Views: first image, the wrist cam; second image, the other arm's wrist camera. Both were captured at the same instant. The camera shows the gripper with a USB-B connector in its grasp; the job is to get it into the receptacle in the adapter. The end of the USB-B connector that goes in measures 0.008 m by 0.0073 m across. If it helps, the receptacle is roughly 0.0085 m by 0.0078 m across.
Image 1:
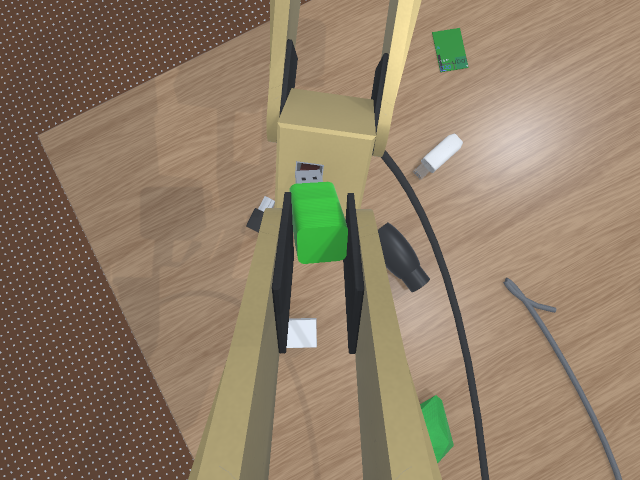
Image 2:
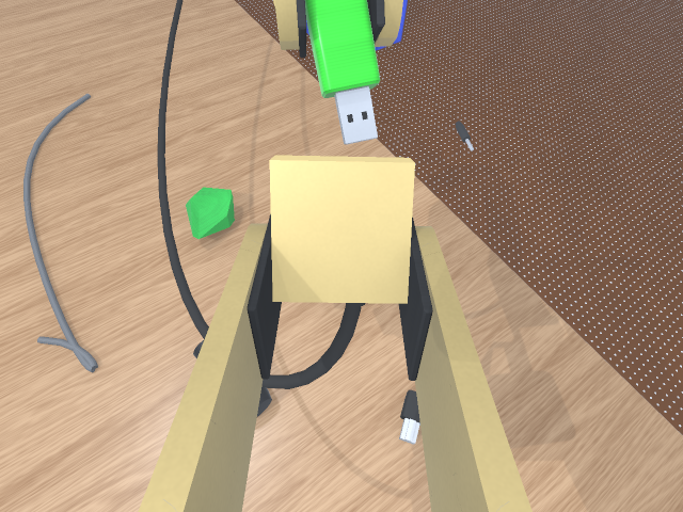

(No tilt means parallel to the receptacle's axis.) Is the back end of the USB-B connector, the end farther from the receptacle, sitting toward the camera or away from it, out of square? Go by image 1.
Toward the camera

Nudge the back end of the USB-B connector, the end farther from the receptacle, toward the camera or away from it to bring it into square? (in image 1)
Away from it

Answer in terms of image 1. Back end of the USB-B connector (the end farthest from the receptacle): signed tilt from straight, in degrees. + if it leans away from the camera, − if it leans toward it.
-4°

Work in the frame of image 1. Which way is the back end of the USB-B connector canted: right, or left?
It's canted right.

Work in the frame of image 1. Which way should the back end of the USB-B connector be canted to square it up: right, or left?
It should be canted left.

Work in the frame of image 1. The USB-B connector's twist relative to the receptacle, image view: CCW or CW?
CCW
